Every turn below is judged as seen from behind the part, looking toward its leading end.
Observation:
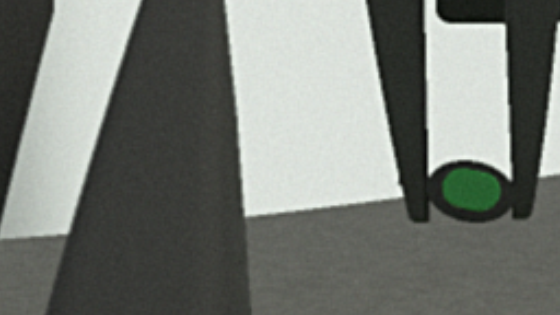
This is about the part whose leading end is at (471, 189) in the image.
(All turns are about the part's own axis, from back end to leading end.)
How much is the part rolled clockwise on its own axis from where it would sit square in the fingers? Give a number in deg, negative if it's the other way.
-13
